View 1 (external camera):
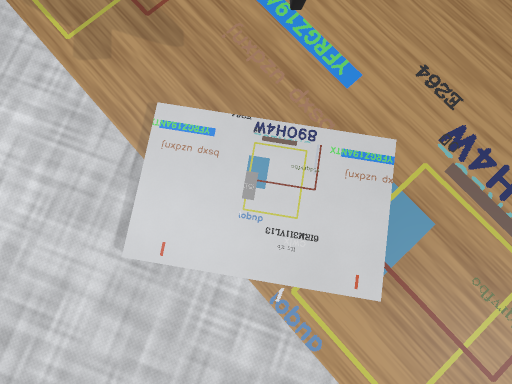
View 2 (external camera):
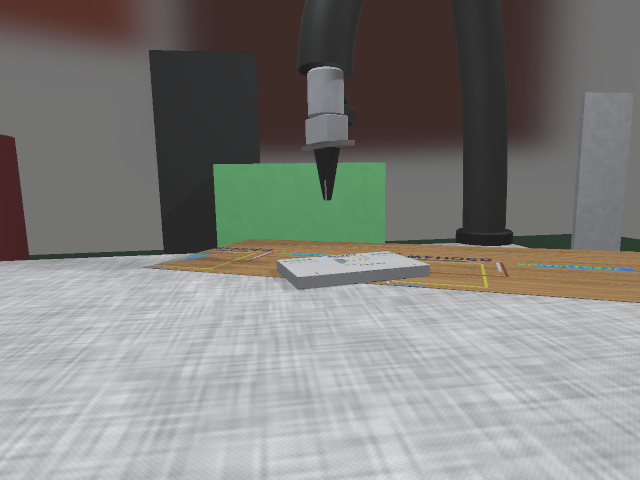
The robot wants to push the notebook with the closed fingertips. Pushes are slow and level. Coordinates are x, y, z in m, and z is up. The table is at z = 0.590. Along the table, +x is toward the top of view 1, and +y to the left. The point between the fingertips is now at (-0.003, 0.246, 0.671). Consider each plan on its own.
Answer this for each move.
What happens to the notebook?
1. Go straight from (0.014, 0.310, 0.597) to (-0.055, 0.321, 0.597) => It slides, and turns counterclockwise by about 20° (seen from above).
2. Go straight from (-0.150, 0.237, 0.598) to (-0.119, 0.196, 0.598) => It slides, and turns counterclockwise by about 10° (seen from above).
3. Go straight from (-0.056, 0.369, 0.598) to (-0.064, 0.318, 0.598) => It slides along with almost no turn.
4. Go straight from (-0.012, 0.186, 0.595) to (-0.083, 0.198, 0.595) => It slides, and turns clockwise by about 25° (seen from above).
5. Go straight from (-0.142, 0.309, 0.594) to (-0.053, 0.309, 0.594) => It slides, and turns clockwise by about 35° (seen from above).
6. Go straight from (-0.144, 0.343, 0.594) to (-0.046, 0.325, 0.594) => It slides, and turns clockwise by about 35° (seen from above).
